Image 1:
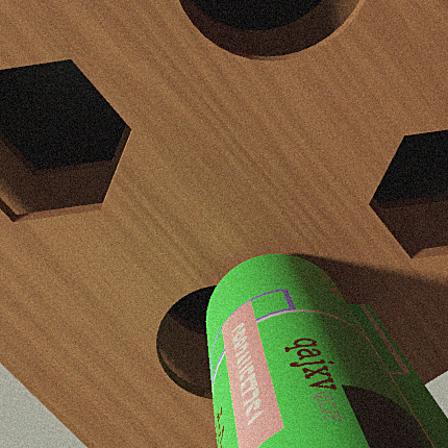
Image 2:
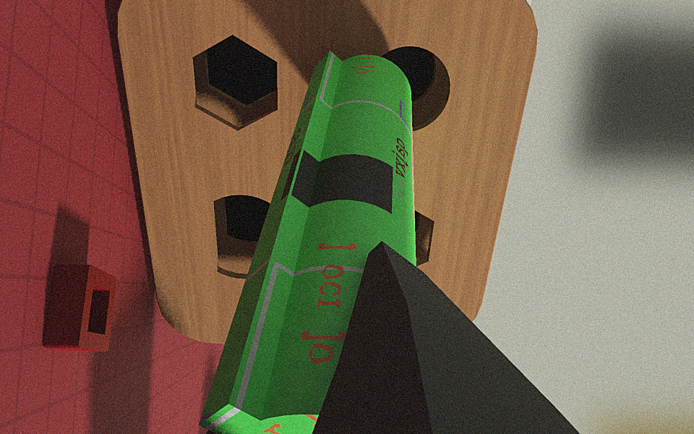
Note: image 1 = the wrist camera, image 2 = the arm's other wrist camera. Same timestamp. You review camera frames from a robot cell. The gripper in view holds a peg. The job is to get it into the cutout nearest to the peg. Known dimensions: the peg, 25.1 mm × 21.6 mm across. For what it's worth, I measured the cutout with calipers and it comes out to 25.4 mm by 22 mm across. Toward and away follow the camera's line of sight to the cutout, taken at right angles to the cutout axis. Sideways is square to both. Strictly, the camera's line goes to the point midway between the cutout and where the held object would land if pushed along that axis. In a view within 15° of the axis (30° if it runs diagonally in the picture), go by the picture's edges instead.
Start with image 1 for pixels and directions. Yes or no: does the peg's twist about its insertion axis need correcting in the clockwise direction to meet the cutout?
No
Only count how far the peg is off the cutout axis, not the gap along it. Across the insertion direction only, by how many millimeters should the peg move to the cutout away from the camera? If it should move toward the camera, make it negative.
+5.8 mm
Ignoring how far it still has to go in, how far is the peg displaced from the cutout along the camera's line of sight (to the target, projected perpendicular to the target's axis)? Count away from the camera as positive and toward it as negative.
-5.8 mm
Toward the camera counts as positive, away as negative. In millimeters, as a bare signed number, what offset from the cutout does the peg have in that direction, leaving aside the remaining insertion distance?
5.8
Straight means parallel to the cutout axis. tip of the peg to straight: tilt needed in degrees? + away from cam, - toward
-11°
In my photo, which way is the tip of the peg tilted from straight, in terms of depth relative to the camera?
Away from the camera
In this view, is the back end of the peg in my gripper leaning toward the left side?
No
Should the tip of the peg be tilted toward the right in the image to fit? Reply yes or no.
yes
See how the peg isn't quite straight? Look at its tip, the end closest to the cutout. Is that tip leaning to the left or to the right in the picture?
Left
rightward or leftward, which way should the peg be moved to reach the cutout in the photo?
leftward
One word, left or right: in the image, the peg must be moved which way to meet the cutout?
left
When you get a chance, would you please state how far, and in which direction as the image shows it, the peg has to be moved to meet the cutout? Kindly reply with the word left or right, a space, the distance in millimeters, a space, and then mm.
left 8.7 mm
